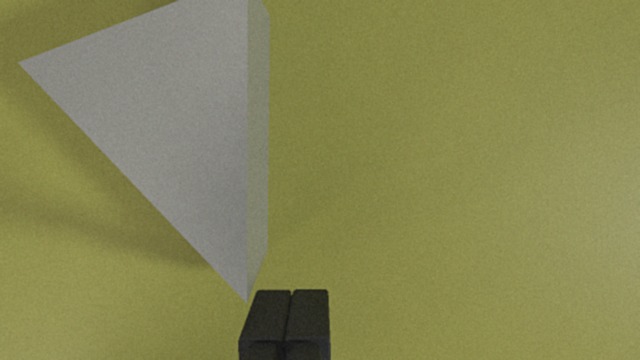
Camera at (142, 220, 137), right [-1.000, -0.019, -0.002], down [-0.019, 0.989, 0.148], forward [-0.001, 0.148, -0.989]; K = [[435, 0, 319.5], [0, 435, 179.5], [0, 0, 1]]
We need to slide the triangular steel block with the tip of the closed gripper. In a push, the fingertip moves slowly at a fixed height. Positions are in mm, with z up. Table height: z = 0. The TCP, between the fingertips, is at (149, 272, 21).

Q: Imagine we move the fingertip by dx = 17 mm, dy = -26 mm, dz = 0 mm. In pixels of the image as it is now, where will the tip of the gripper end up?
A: (230, 209)

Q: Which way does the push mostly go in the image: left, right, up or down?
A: up

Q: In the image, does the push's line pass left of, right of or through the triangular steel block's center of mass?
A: Left of it

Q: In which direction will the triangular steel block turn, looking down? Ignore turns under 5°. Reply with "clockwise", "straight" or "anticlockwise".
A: clockwise
